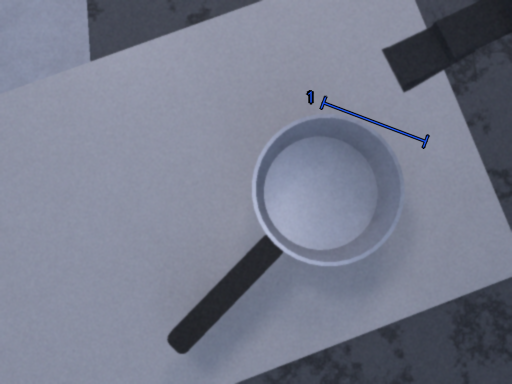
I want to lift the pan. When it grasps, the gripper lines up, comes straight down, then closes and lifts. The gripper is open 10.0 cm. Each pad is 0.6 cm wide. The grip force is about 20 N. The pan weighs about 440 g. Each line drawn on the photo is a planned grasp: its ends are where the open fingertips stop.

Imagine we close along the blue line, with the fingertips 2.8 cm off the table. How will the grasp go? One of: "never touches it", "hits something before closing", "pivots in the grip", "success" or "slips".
never touches it
